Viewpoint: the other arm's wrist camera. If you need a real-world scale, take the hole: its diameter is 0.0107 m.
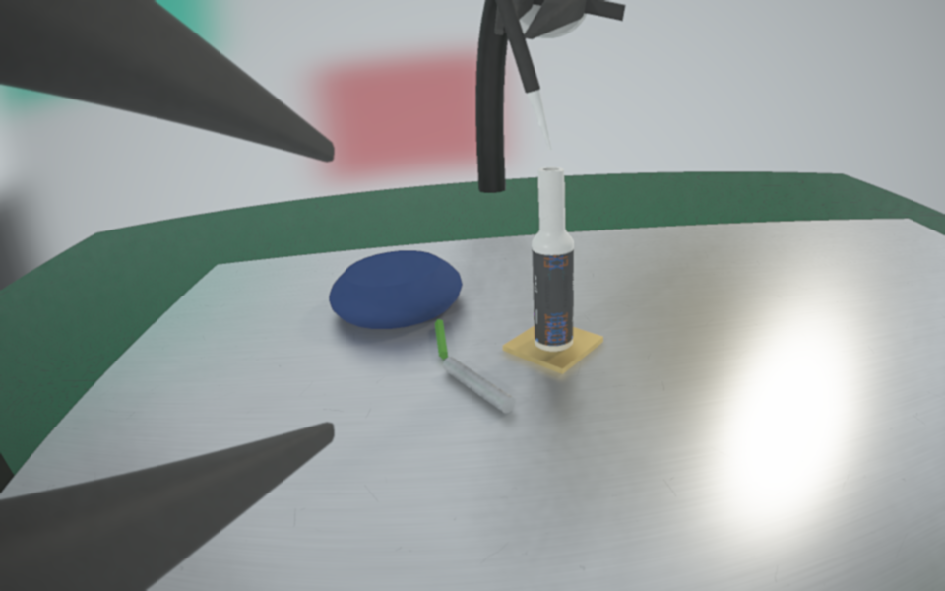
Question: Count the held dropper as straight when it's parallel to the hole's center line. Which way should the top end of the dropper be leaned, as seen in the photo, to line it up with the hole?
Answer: Right
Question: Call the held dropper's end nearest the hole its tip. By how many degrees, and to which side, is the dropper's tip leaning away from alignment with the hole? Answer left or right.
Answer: 14 degrees, right
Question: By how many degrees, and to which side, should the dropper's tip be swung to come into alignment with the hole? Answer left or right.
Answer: 14 degrees, left
